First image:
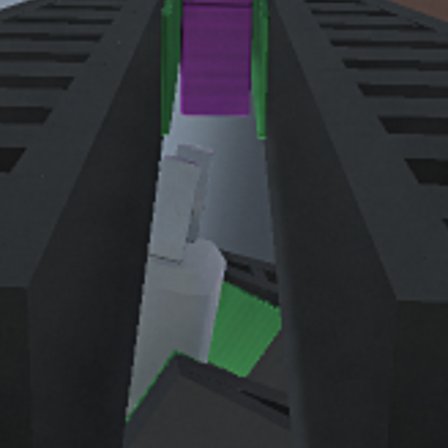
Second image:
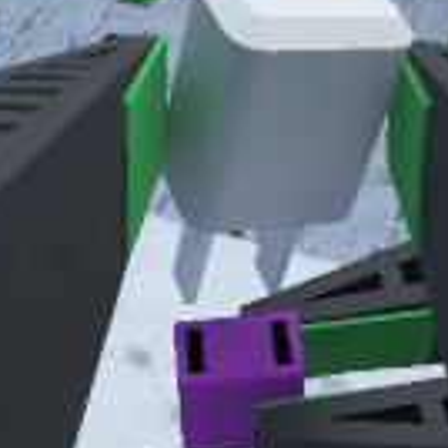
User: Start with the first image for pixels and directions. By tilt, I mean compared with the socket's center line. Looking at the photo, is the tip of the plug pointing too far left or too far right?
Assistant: It's pointing too far right.
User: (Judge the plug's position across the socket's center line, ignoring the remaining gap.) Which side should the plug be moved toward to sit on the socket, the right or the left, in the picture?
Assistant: right
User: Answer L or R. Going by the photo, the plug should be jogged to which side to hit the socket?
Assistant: R
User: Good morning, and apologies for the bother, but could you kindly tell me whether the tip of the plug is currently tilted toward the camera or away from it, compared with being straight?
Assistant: Away
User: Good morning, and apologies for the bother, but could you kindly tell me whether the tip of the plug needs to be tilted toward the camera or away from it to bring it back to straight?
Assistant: Toward
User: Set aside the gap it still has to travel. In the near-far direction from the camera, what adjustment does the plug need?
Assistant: Move it nearer the camera.
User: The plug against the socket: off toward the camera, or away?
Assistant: away
